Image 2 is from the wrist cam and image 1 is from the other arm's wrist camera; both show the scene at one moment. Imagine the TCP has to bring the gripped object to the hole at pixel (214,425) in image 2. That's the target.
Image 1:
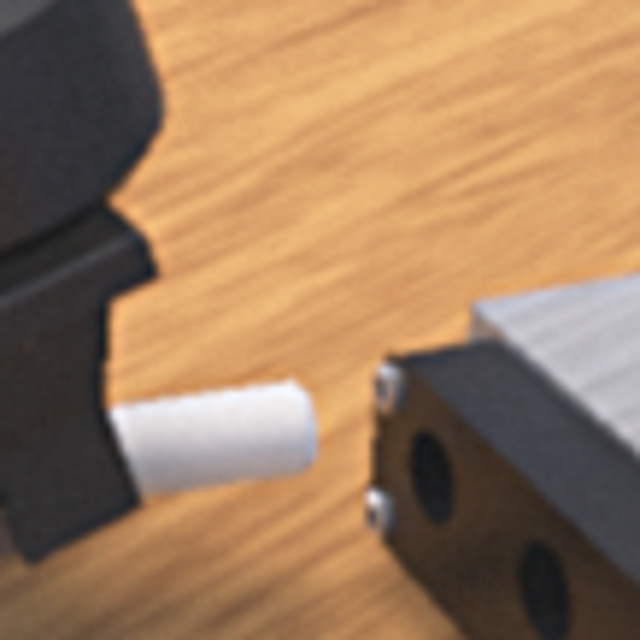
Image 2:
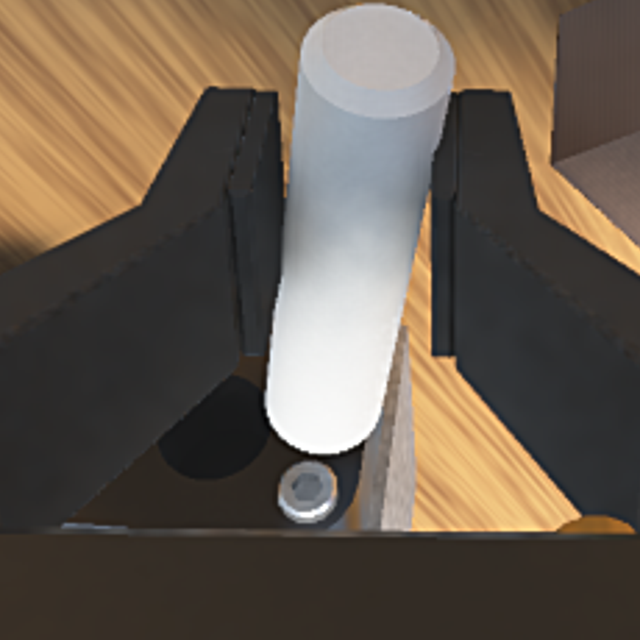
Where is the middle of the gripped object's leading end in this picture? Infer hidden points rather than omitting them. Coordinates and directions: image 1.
[307, 427]

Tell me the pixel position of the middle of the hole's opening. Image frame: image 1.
[431, 477]

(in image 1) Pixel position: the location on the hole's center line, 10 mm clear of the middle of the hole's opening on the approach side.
[365, 490]

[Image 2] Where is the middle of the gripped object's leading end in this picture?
[323, 406]

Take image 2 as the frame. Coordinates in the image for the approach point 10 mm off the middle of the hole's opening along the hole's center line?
[202, 383]

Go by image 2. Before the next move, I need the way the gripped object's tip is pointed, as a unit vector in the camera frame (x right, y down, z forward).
[-0.16, 0.71, 0.69]

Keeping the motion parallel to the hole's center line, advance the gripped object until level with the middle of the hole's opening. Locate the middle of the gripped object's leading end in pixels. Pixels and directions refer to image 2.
[330, 456]

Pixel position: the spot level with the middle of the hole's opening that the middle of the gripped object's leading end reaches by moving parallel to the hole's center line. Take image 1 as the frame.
[385, 412]

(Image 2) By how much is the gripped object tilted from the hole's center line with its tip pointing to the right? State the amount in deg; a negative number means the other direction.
-9

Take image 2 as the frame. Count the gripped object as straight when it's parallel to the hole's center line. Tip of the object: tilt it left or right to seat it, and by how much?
Right by 9°

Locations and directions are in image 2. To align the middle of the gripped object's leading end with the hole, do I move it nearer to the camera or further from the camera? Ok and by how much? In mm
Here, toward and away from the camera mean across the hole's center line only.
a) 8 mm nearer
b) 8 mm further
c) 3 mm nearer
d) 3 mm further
b

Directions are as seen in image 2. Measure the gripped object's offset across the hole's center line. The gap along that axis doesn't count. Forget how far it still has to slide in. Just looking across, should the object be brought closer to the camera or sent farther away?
farther away

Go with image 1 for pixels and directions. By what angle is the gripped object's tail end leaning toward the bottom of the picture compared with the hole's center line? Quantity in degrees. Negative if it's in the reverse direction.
-3
